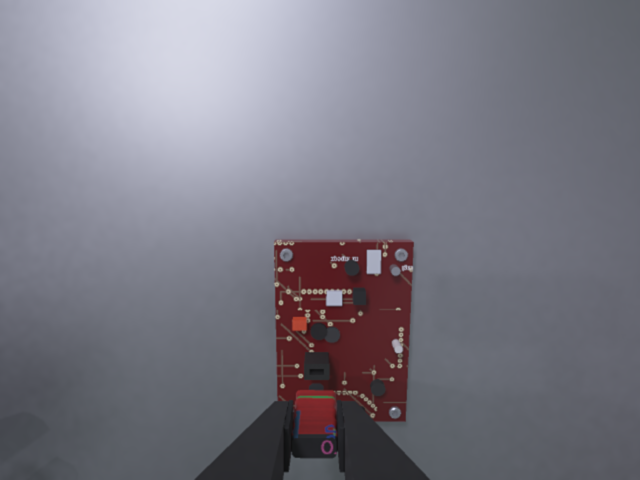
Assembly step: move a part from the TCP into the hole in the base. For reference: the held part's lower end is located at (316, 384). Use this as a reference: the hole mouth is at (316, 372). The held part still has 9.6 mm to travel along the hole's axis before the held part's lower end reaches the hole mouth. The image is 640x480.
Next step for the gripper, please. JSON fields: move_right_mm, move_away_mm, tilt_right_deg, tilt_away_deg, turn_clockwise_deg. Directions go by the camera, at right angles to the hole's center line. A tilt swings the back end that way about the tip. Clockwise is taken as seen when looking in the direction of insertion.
{"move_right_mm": 0.0, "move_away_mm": -0.1, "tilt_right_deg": 1, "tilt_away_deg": 0, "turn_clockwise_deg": 0}

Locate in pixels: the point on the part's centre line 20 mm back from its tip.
(315, 417)

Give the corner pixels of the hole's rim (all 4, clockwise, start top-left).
(309, 369), (323, 369), (323, 375), (309, 375)

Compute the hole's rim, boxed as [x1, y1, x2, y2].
[309, 369, 323, 375]

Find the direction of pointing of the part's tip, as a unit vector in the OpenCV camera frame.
[0.01, -0.17, 0.99]

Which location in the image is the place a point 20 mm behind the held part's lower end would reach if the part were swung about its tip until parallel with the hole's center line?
(315, 417)
